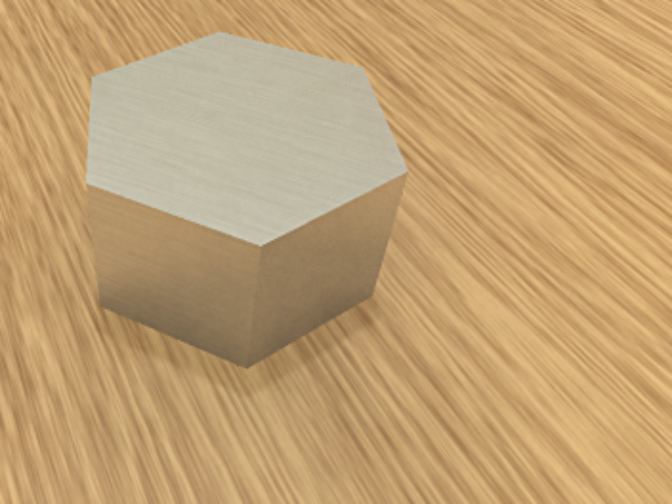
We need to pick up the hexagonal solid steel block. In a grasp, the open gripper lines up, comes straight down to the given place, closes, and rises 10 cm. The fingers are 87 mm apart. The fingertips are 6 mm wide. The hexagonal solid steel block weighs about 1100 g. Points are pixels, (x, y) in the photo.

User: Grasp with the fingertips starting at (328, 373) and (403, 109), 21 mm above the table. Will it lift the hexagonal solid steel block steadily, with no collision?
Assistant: No
